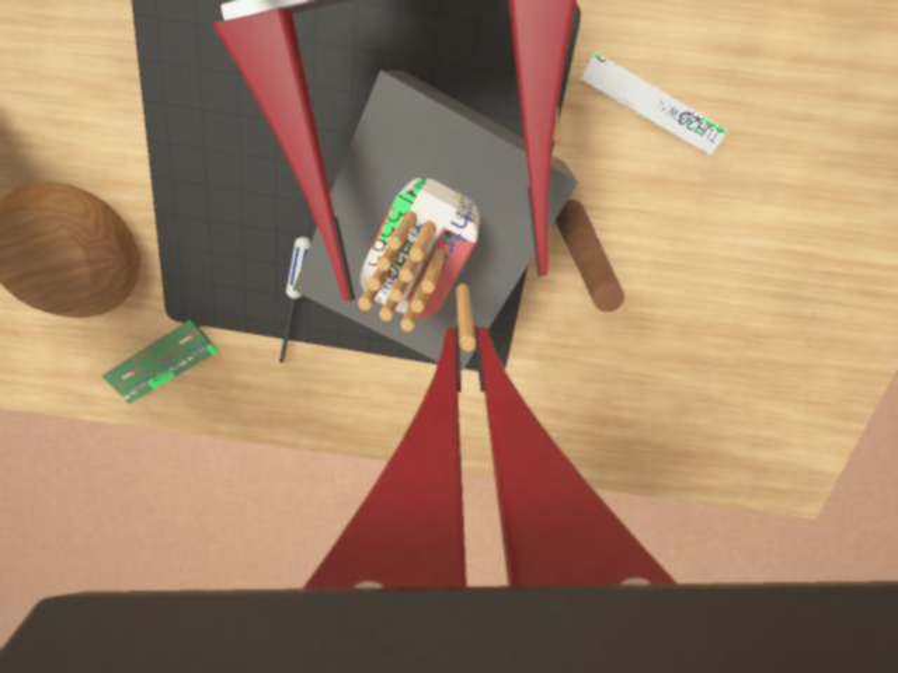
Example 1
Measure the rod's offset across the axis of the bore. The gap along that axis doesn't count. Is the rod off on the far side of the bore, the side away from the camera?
Yes
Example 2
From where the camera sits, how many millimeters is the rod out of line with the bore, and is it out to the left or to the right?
12 mm, to the right
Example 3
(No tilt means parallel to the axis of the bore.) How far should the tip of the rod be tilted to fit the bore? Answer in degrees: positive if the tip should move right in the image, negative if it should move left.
+3°
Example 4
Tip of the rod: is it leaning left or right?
Left.
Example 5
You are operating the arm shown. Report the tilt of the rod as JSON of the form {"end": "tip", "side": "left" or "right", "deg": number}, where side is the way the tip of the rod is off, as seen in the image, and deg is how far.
{"end": "tip", "side": "left", "deg": 3}
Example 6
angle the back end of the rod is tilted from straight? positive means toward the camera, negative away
+8°
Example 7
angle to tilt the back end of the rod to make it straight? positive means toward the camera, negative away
-8°
